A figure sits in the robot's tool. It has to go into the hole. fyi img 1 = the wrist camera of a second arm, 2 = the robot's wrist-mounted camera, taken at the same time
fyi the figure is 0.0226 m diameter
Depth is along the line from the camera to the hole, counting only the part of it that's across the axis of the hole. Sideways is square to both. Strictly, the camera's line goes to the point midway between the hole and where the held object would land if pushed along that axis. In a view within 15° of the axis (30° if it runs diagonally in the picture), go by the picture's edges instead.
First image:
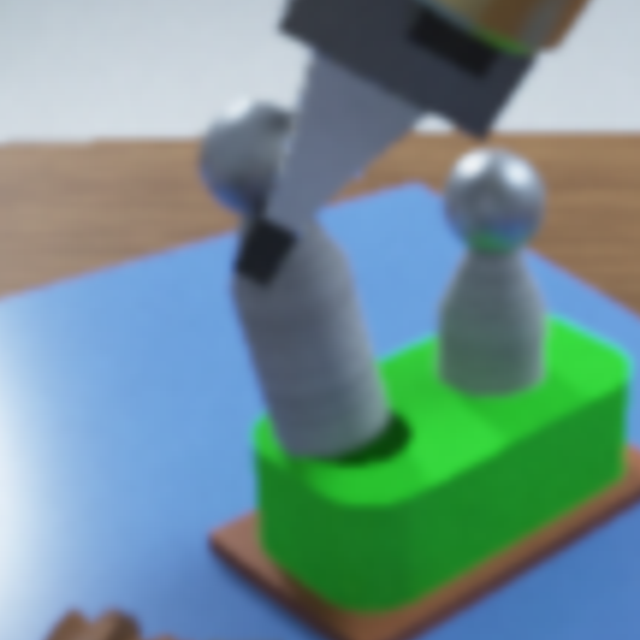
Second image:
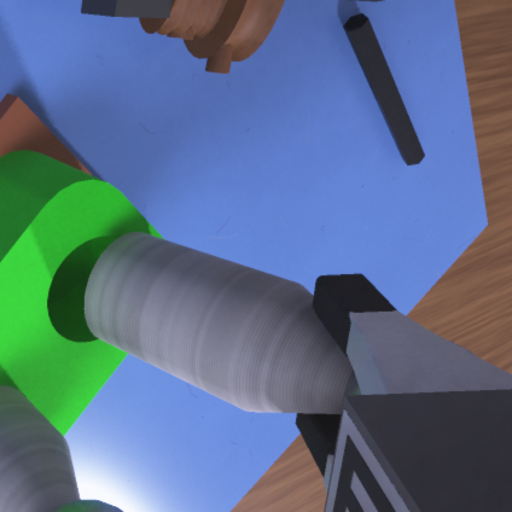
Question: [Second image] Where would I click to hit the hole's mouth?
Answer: (96, 290)

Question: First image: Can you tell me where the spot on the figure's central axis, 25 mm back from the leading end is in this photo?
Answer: (299, 311)

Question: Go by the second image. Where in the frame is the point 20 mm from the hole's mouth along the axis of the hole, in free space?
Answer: (161, 333)

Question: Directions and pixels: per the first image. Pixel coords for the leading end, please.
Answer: (331, 424)

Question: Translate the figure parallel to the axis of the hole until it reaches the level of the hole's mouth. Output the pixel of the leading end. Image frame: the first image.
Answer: (332, 436)

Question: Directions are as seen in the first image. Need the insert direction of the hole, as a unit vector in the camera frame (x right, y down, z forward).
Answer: [-0.03, 0.86, 0.51]

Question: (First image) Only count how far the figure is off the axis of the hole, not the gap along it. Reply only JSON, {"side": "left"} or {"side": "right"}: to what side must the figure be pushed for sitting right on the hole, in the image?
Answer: {"side": "right"}

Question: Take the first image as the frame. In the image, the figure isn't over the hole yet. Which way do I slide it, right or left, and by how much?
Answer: Right, 4.4 mm

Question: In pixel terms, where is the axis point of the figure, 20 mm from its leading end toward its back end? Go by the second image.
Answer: (207, 321)

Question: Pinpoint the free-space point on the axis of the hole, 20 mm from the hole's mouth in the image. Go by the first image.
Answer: (352, 343)

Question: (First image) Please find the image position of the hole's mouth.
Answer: (355, 434)

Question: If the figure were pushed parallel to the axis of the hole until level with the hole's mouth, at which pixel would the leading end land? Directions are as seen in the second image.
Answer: (114, 281)

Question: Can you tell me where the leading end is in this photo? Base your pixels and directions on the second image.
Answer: (122, 286)
